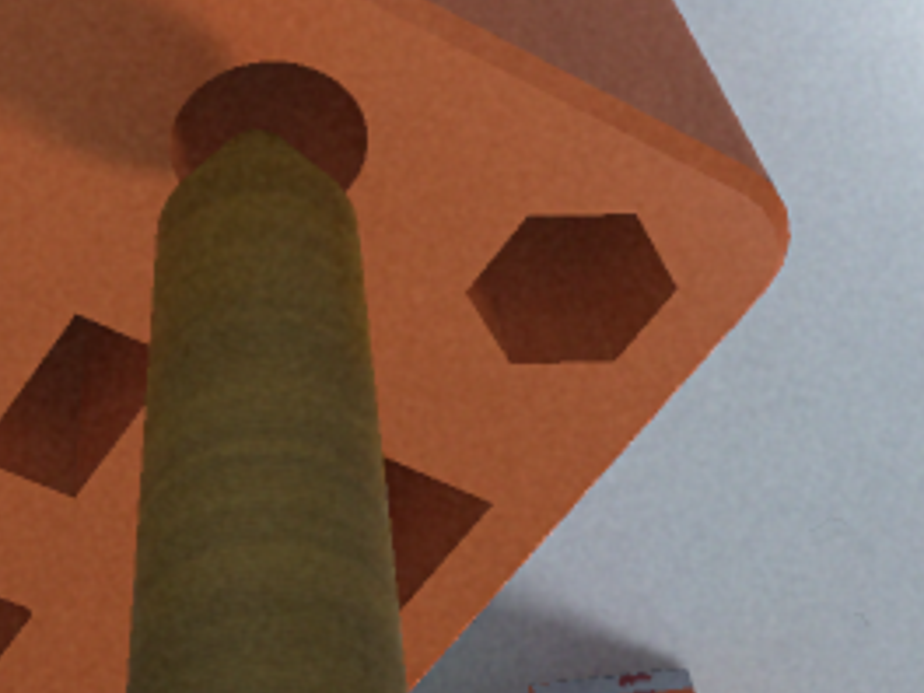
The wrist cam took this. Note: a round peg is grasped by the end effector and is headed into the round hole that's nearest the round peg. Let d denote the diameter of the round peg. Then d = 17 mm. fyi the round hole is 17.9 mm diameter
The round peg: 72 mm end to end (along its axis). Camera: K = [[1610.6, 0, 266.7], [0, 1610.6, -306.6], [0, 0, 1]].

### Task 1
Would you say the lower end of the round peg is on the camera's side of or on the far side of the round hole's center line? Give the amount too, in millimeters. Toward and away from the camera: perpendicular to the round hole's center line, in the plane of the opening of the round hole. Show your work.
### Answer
Tip at x=256, y=158, round hole at x=268, y=145
Gap along the axis ≈ 0.3 mm
Pushed straight in, it lands at x=256, y=156
Its miss has a component of 10.1 px away from the camera
Scale that way ≈ 9.16 px/mm
Offset = 10.1 / 9.16 = 1.1 mm
Answer: 1.1 mm to the far side
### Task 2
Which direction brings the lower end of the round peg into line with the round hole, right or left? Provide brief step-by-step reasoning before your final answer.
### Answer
Tip at x=256, y=158, round hole at x=268, y=145
Gap along the axis ≈ 0.3 mm
Pushed straight in, it lands at x=256, y=156
Its miss has a component of 13.8 px left
Scale that way ≈ 11.15 px/mm
Offset = 13.8 / 11.15 = 1.2 mm
Answer: Right
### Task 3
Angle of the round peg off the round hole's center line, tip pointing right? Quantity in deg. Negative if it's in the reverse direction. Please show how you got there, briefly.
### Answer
Tip at x=256, y=158
30 mm back along its center line: x=261, y=422
If it were straight, that would be at x=279, y=422
The difference has a component of 17.8 px left
At about 13.82 px/mm, that's 17.8 / 13.82 = 1.3 mm
Its back end leans asin(1.3 / 30) = 2° that way, so its tip points right
Answer: +2
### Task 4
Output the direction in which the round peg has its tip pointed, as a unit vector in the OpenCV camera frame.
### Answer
[-0.02, -0.37, 0.93]
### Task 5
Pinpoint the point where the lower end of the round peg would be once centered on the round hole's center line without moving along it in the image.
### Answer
x=269, y=147
